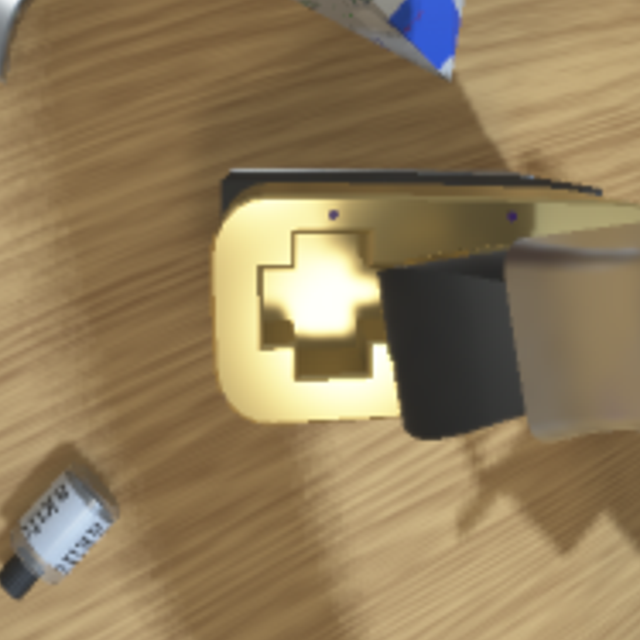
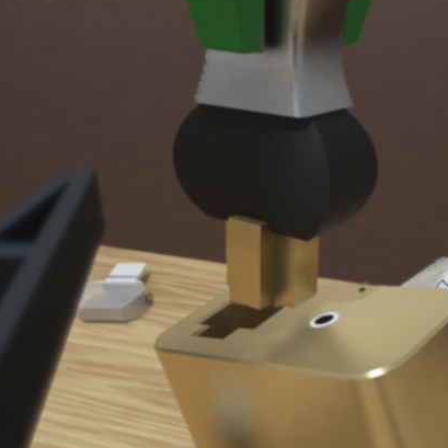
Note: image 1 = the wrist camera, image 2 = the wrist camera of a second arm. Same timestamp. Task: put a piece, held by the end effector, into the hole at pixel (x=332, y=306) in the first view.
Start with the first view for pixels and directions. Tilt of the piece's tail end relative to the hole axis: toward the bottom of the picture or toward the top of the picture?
Up
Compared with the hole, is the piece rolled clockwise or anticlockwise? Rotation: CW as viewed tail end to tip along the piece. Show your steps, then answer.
Across its tip, its midline runs from (428, 258) to (447, 378)
Matched to the hole, that would run from (435, 257) to (441, 379)
So it's rolled about 7° anticlockwise
Final answer: Anticlockwise
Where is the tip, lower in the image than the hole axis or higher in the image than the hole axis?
Lower
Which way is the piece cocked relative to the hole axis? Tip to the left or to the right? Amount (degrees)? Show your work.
Tip at (437, 318)
50 mm back along its center line: (607, 319)
If it were straight, that would be at (517, 399)
The difference has a component of 101.4 px to the right
At about 6.94 px/mm, that's 101.4 / 6.94 = 14.6 mm
Its tail end leans asin(14.6 / 50) = 17° that way, so its tip points to the left
Final answer: 17° left
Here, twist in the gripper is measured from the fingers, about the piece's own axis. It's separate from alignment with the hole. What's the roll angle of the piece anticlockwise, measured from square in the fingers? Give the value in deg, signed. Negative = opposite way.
10
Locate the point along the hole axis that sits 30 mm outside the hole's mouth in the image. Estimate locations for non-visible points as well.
(347, 344)
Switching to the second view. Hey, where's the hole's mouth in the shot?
(240, 313)
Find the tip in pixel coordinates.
(271, 291)
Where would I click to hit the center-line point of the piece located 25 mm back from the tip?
(272, 208)
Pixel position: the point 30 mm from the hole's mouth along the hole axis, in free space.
(206, 224)
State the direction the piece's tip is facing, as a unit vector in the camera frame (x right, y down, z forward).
[-0.02, 0.95, 0.32]
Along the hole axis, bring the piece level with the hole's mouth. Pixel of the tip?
(281, 318)
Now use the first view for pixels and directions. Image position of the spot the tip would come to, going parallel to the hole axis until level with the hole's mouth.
(428, 309)
